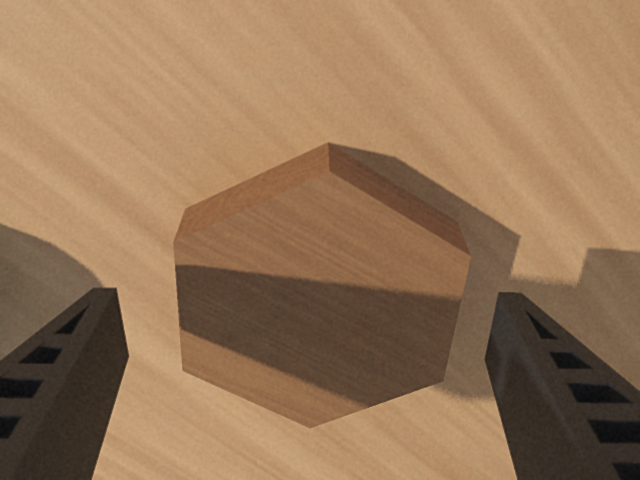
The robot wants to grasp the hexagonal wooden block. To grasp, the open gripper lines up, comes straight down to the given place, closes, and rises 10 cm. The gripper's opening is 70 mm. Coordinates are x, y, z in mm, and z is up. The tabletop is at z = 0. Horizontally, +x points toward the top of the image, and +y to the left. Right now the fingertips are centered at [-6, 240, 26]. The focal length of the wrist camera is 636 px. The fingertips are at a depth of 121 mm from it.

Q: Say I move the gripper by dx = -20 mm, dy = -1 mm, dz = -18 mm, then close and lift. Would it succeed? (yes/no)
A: yes

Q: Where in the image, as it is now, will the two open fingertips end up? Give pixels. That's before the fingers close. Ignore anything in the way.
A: [163, 341] and [466, 344]
